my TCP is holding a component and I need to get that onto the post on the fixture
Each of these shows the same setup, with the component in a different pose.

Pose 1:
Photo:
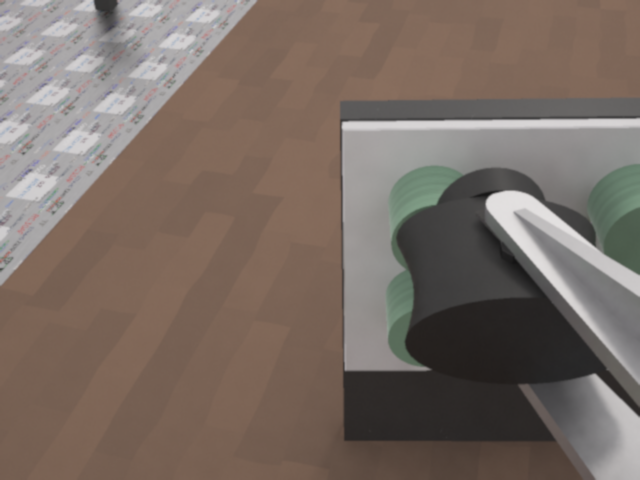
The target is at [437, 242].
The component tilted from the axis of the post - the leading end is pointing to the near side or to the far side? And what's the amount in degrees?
far side, 0.9°
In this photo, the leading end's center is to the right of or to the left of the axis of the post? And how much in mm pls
right, 14.6 mm
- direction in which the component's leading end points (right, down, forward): [0.02, -0.60, 0.80]

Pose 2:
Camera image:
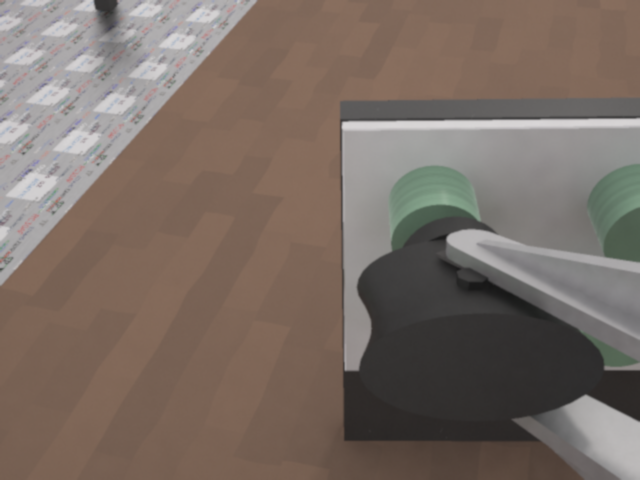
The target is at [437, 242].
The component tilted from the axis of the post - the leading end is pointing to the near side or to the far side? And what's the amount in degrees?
far side, 14.3°
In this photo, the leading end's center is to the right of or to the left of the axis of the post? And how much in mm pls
right, 2.9 mm
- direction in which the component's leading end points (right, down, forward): [0.03, -0.39, 0.92]
